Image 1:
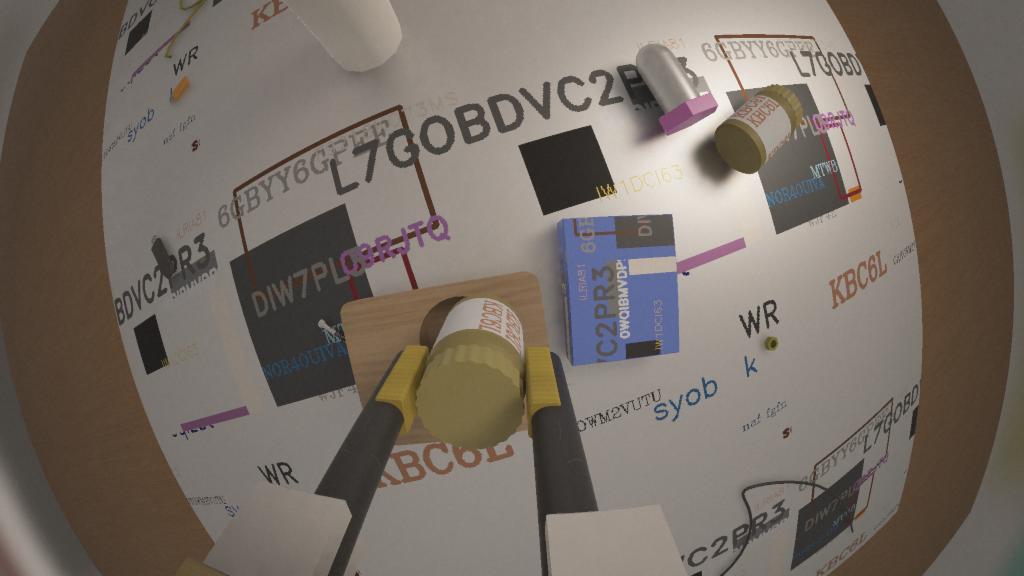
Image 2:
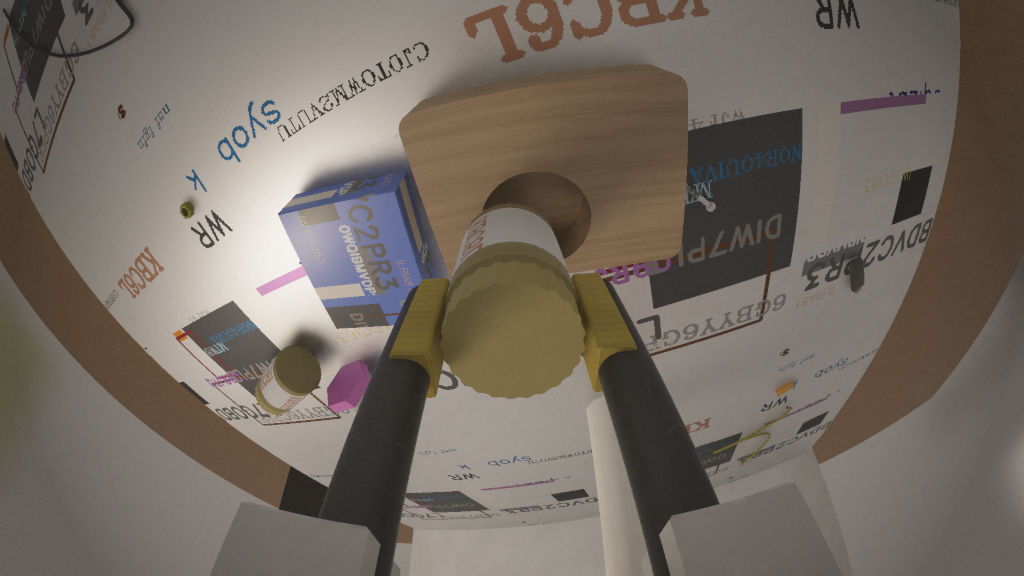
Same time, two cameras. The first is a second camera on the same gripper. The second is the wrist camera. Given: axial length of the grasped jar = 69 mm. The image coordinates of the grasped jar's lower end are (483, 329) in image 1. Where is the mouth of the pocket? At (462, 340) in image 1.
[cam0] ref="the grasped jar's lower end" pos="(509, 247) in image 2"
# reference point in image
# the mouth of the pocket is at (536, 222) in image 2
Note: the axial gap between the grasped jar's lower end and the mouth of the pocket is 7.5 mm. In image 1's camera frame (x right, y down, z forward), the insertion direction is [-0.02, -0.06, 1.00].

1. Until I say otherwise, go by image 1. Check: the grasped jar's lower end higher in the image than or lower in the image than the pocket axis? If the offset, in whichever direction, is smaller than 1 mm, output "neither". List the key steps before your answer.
Leading end at (483, 329), pocket at (462, 340)
Gap along the axis ≈ 7.5 mm
Pushed straight in, it lands at (484, 327)
Its miss has a component of 13.6 px toward the top of the picture
Scale that way ≈ 1.87 px/mm
Offset = 13.6 / 1.87 = 7.3 mm
Answer: higher
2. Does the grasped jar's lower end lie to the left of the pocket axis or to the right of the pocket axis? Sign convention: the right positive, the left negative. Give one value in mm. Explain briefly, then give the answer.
Leading end at (483, 329), pocket at (462, 340)
Gap along the axis ≈ 7.5 mm
Pushed straight in, it lands at (484, 327)
Its miss has a component of 22.2 px to the right
Scale that way ≈ 1.89 px/mm
Offset = 22.2 / 1.89 = 11.7 mm
Answer: 11.7
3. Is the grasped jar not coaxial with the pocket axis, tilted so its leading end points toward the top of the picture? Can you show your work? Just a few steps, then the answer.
Leading end at (483, 329)
50 mm back along its center line: (474, 380)
If it were straight, that would be at (475, 352)
The difference has a component of 28.8 px toward the bottom of the picture
At about 2.56 px/mm, that's 28.8 / 2.56 = 11.2 mm
Its rear end leans asin(11.2 / 50) = 13° that way, so its leading end points toward the top of the picture
Answer: yes
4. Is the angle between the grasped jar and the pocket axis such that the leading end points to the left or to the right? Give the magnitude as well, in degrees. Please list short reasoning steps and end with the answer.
Leading end at (483, 329)
50 mm back along its center line: (474, 380)
If it were straight, that would be at (475, 352)
The difference has a component of 2.2 px to the left
At about 2.66 px/mm, that's 2.2 / 2.66 = 0.8 mm
Its rear end leans asin(0.8 / 50) = 1° that way, so its leading end points to the right
Answer: right, 1°
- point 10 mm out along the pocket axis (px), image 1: (460, 344)
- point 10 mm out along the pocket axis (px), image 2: (538, 235)
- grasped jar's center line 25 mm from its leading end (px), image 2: (510, 272)
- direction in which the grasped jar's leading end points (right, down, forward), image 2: [-0.02, -0.46, 0.89]
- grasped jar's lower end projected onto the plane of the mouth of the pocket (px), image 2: (509, 237)
